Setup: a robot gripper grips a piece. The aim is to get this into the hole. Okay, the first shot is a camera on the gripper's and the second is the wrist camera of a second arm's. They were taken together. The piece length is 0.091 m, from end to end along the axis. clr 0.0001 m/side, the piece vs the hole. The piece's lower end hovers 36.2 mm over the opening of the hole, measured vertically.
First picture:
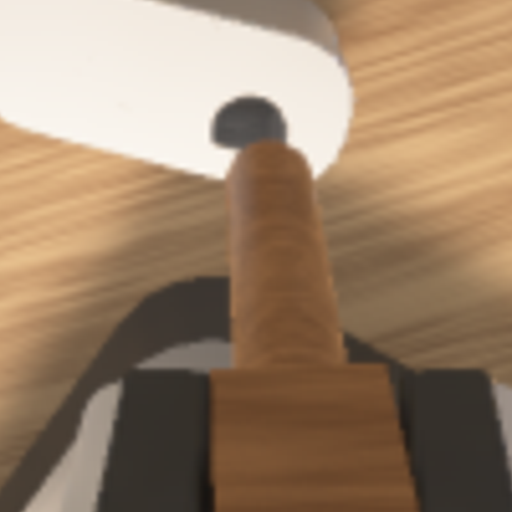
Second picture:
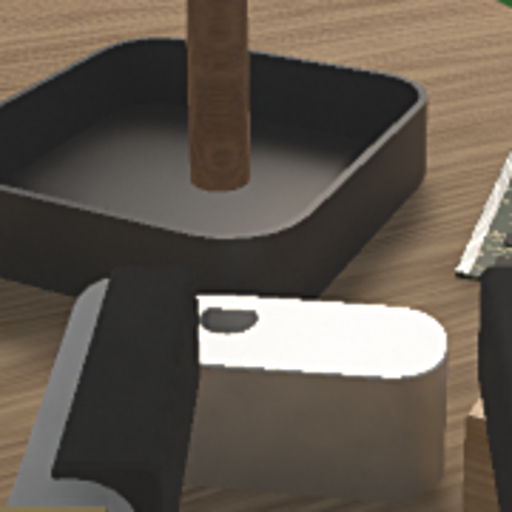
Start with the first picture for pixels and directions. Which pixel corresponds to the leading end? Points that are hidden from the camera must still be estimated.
x=269, y=179
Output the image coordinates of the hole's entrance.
x=249, y=132
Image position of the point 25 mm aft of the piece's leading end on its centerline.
x=278, y=261
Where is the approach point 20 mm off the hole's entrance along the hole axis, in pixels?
x=253, y=176
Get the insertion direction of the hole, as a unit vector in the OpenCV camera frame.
[-0.07, -0.26, 0.96]
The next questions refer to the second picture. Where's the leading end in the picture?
x=220, y=180
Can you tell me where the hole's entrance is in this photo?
x=228, y=318
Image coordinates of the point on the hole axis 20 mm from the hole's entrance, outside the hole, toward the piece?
x=227, y=236
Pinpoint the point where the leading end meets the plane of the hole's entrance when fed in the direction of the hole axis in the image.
x=223, y=333
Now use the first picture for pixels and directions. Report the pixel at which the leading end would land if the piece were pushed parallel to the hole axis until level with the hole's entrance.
x=259, y=97
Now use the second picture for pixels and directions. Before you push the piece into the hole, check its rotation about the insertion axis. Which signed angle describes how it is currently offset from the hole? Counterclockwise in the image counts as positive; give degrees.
+16°
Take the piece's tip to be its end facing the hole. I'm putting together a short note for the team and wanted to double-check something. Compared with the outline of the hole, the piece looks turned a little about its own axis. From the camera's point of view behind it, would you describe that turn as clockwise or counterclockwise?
Counterclockwise
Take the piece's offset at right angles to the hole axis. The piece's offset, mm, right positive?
-1.2 mm
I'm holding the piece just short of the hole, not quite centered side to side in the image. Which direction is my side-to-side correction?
Rightward.
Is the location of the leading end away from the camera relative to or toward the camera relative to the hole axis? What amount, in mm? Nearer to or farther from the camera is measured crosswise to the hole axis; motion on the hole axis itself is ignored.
Toward, 6.2 mm
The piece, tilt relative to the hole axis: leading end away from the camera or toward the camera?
Toward
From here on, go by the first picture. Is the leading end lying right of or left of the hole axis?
Right
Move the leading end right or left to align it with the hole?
Left
